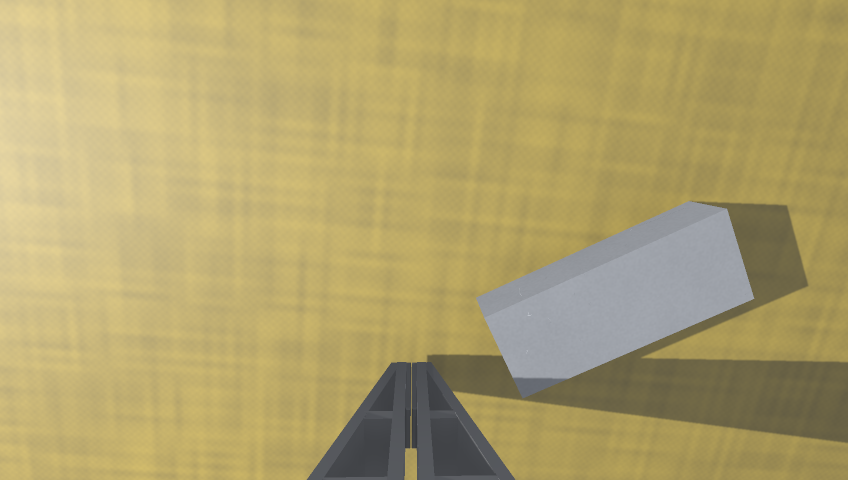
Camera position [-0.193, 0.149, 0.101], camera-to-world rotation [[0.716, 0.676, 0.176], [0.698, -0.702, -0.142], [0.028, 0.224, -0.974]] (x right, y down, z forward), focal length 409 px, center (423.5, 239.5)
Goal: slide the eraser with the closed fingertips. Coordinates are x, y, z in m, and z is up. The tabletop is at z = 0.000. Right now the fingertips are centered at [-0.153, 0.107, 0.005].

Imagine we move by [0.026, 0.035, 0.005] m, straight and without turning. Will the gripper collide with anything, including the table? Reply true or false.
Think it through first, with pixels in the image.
Path of the gripper's tip: [411, 379] to [585, 362]
Height above the table: 0.005 m to 0.010 m
After 0.018 m, a finger hits the eraser at [509, 365].
Answer: true
